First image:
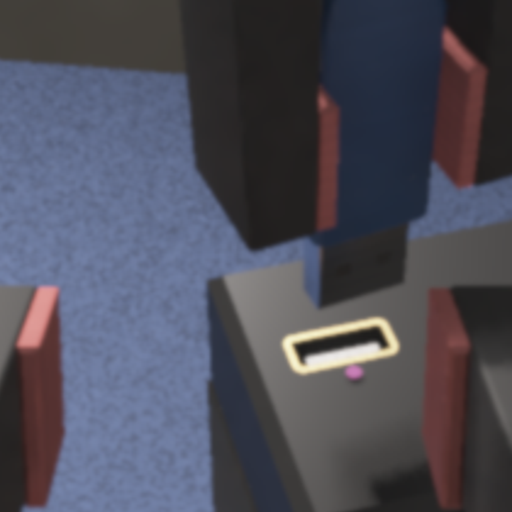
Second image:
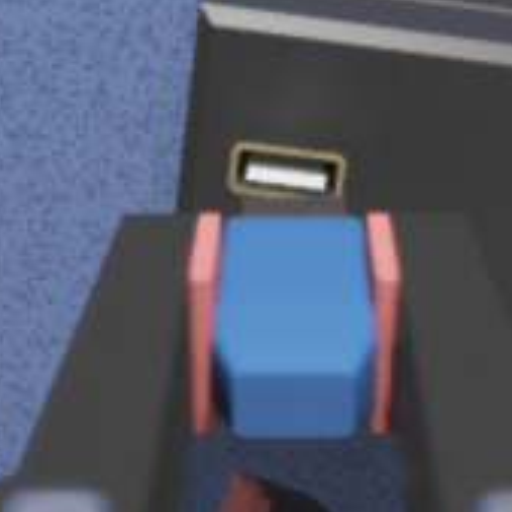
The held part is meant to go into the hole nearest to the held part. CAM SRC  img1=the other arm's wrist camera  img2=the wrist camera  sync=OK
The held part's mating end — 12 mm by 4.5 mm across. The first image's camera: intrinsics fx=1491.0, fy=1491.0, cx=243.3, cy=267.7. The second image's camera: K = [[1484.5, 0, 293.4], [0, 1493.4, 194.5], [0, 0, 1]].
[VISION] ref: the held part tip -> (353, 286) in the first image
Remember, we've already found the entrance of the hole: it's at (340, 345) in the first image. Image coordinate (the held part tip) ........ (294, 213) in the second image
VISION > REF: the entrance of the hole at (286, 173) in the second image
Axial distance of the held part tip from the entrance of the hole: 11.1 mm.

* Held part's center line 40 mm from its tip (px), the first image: (367, 11)
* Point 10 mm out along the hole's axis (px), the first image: (343, 288)
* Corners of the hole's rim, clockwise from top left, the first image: (288, 341), (380, 323), (393, 349), (300, 368)
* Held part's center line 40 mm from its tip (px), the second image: (293, 369)
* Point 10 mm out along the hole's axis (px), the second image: (286, 200)
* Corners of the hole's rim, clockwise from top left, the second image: (239, 147), (340, 161), (334, 199), (234, 186)
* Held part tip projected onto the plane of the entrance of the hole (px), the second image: (293, 183)
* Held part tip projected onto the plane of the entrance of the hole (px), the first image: (351, 349)
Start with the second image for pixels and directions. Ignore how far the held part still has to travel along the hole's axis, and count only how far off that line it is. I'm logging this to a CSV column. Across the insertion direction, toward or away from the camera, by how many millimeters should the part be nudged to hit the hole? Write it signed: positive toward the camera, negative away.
1.2
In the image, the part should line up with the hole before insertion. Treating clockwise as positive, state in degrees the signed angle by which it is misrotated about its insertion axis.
-8°
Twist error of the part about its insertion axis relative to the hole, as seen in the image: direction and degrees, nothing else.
counterclockwise 8°
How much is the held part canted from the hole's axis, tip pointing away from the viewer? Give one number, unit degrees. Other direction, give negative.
-1
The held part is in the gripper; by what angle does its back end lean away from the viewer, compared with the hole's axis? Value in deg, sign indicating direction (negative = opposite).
1
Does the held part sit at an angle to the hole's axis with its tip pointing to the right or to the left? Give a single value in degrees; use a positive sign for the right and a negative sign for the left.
0
